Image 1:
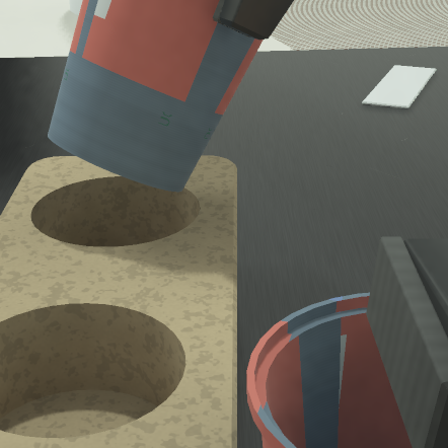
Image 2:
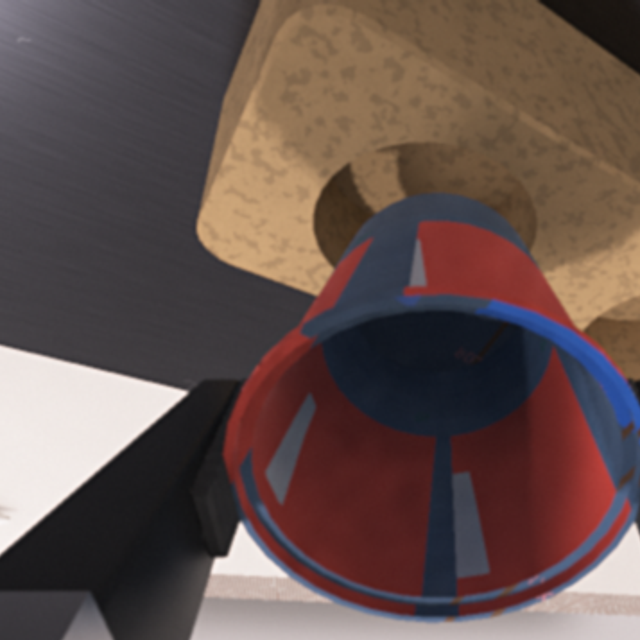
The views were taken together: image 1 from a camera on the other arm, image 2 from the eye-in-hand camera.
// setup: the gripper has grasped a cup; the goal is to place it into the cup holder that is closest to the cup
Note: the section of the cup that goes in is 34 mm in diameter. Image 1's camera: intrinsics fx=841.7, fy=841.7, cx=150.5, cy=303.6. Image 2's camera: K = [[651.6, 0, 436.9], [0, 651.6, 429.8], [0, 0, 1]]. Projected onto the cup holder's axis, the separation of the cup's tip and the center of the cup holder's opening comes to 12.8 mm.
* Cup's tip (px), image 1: (116, 162)
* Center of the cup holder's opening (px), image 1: (115, 208)
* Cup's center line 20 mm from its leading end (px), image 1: (148, 80)
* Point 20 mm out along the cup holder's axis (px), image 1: (110, 129)
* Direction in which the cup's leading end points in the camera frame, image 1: [-0.38, 0.88, 0.28]
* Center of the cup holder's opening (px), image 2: (425, 235)
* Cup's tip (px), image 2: (437, 290)
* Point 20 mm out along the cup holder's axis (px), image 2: (424, 323)
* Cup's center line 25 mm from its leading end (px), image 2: (437, 361)
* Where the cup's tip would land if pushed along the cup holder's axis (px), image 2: (437, 235)
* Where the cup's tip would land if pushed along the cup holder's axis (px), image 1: (119, 211)

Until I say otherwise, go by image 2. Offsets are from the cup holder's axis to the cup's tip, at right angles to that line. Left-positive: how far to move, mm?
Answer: 2 mm

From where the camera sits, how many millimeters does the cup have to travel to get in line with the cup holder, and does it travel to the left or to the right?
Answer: 2 mm, to the left

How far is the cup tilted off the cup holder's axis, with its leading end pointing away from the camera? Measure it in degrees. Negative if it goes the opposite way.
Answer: 27.7

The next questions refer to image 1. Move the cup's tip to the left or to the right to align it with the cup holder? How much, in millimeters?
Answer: Left, 1 mm

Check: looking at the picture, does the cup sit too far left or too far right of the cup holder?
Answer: Too far right
